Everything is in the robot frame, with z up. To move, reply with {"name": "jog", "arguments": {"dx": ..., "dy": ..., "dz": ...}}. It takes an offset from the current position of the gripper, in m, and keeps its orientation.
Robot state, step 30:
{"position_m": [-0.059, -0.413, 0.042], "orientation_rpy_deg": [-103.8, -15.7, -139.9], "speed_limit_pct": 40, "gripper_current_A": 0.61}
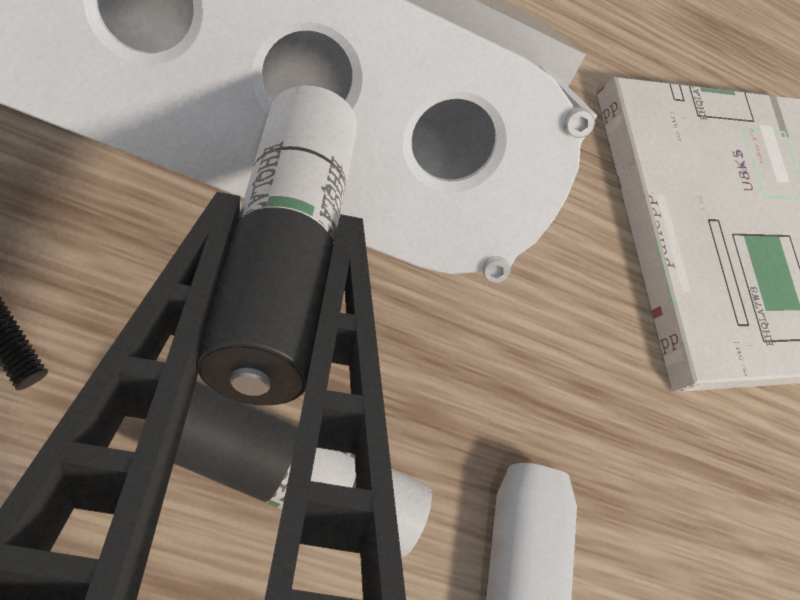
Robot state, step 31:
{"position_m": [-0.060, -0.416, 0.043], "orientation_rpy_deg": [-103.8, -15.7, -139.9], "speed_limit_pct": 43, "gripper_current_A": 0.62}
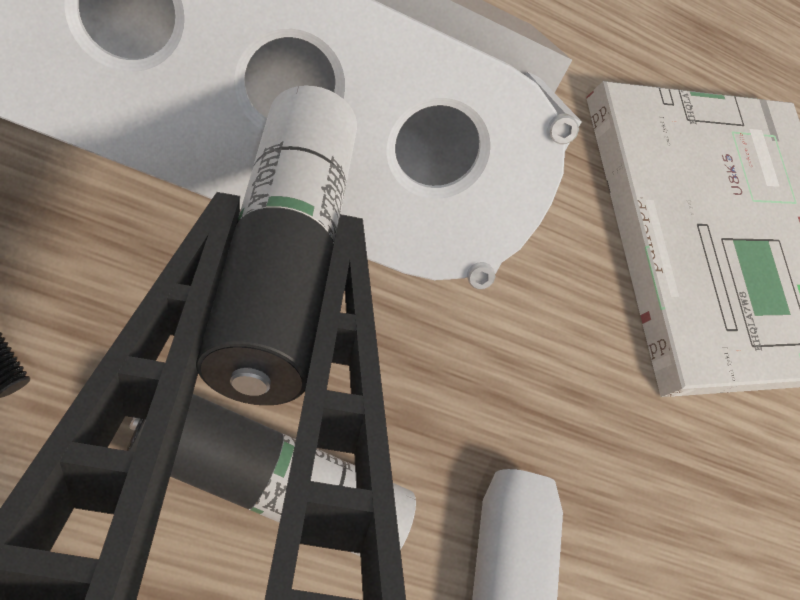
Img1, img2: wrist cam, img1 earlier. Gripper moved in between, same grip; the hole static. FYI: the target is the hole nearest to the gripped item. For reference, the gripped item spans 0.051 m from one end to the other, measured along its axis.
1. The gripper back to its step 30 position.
{"name": "jog", "arguments": {"dx": 0.001, "dy": 0.003, "dz": -0.001}}
